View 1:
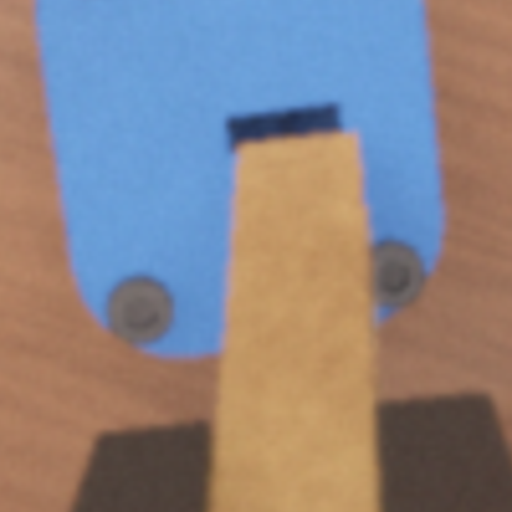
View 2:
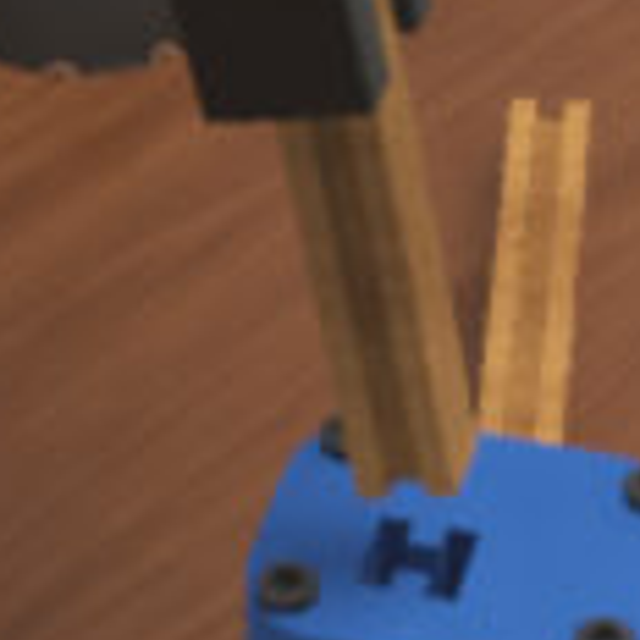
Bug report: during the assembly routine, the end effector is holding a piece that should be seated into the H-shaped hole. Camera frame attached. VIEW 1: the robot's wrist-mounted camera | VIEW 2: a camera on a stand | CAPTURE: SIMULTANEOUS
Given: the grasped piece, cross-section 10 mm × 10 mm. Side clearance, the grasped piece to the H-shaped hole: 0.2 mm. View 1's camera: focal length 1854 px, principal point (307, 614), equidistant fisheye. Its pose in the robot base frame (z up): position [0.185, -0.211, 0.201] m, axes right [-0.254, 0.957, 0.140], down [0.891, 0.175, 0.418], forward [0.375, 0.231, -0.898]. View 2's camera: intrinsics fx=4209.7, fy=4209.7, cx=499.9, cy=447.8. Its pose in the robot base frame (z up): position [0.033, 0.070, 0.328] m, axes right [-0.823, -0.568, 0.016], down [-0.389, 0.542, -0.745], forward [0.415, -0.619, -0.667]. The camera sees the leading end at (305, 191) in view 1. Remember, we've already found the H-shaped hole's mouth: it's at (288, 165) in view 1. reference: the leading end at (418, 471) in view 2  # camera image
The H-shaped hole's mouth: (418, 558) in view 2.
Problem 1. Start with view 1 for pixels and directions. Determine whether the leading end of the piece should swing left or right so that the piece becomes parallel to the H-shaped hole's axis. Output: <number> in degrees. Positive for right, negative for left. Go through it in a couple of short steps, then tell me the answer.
Leading end at (305, 191)
30 mm back along its center line: (305, 378)
If it were straight, that would be at (365, 279)
The difference has a component of 57.5 px left
At about 14.15 px/mm, that's 57.5 / 14.15 = 4.1 mm
Its back end leans asin(4.1 / 30) = 8° that way, so its leading end points right
So: -8
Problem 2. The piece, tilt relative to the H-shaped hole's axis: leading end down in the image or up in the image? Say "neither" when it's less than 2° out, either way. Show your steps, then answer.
Leading end at (305, 191)
30 mm back along its center line: (305, 378)
If it were straight, that would be at (365, 279)
The difference has a component of 101.0 px down in the image
At about 13.69 px/mm, that's 101.0 / 13.69 = 7.4 mm
Its back end leans asin(7.4 / 30) = 14° that way, so its leading end points up in the image
So: Up
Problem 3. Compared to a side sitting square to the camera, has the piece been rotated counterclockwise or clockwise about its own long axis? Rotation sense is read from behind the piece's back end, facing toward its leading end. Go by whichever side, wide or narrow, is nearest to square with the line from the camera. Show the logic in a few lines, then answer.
Across its leading end, its midline runs from (246, 198) to (364, 185)
Square to the camera, that would run from (246, 191) to (365, 191)
So it's rolled about 7° counterclockwise
So: Counterclockwise
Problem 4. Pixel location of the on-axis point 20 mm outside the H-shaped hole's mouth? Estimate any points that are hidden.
(321, 212)
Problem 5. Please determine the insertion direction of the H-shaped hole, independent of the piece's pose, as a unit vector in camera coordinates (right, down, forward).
[-0.14, -0.42, 0.90]
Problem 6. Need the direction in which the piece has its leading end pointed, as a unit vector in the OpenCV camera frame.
[0.00, -0.63, 0.77]
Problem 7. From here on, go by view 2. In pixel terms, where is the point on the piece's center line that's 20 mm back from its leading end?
(381, 295)
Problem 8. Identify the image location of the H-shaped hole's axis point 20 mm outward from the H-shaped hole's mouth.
(418, 409)
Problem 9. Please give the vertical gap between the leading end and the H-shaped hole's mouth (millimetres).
11.7
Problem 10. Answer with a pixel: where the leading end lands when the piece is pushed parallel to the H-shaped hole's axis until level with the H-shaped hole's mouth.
(418, 557)
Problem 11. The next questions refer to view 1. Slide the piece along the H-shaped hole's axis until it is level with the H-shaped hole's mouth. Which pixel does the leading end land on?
(287, 165)
